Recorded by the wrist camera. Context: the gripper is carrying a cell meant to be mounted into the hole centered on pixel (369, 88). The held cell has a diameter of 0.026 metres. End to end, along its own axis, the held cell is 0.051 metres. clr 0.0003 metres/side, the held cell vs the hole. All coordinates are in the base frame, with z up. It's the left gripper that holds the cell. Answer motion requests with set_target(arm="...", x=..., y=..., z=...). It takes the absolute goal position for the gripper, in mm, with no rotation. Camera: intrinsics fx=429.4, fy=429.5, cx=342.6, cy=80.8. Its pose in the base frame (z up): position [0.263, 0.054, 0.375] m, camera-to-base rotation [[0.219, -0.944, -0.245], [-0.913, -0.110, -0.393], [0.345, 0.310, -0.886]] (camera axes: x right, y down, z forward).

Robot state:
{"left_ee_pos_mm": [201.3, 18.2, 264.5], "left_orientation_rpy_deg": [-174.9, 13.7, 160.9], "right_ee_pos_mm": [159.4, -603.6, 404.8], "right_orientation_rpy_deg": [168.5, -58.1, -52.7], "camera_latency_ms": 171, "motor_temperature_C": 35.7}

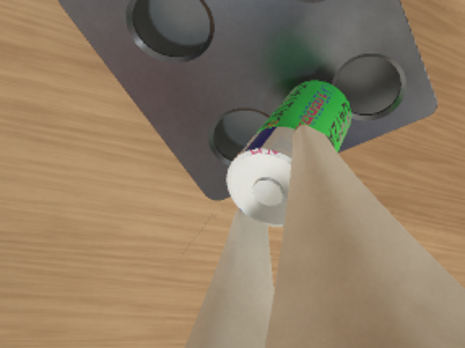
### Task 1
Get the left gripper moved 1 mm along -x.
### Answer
set_target(arm="left", x=200.3, y=18.2, z=264.5)

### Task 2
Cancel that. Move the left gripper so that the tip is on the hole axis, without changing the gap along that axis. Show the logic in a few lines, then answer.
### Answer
Now at [201.3, 18.2, 264.5]
Move by [9.6, -17.9, 5.8]
x: 201.3 + 9.6 = 210.9
y: 18.2 - 17.9 = 0.3
z: 264.5 + 5.8 = 270.3
Answer: set_target(arm="left", x=210.9, y=0.3, z=270.3)
